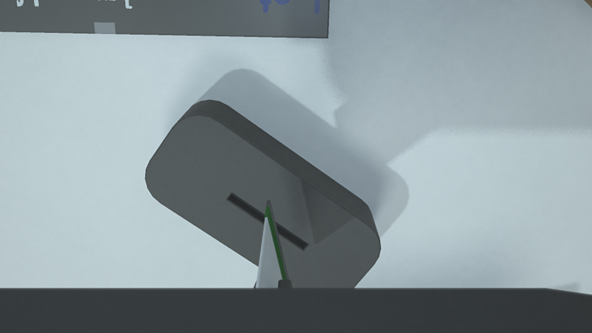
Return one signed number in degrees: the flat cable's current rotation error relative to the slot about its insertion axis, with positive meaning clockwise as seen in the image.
42

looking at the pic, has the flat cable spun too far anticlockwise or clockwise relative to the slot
clockwise

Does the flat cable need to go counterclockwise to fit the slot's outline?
Yes

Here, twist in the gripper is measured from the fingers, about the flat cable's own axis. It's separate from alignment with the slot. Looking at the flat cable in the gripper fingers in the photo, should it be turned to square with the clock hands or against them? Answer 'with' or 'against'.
with

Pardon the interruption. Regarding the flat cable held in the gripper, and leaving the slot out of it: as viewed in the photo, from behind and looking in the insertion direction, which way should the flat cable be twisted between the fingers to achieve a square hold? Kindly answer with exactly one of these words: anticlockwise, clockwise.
clockwise

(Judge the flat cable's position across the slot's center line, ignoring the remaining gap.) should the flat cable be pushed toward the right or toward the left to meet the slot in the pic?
toward the left

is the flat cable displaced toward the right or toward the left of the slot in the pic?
toward the right
